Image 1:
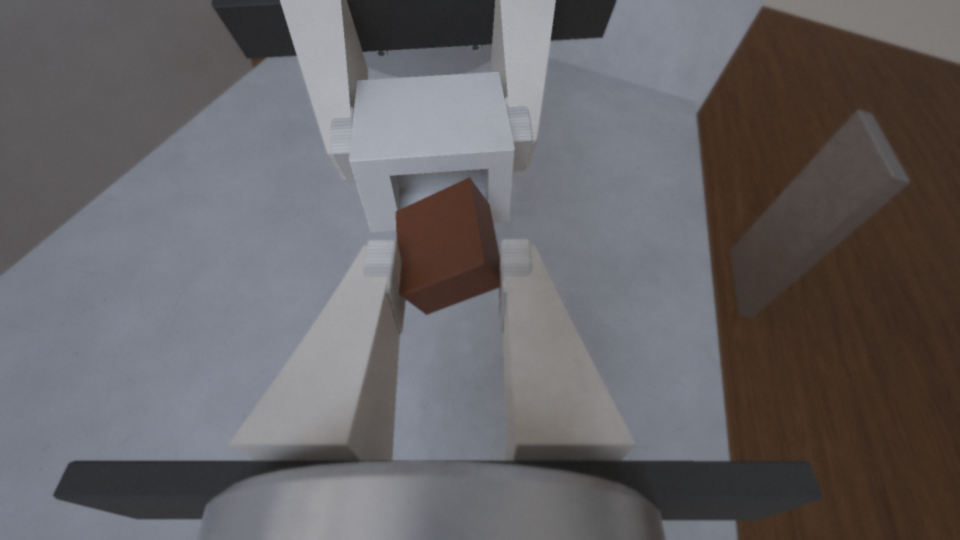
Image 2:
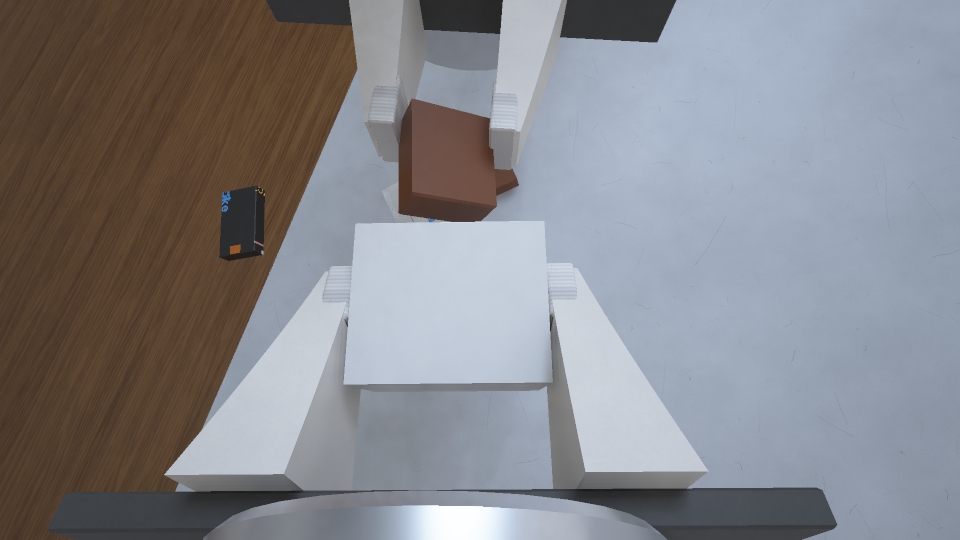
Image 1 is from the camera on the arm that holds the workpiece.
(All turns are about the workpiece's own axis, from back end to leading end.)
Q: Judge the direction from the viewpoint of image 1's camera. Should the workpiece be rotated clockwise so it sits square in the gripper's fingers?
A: Yes
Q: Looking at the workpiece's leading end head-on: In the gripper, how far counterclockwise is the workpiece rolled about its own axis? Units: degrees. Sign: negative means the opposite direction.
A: -26
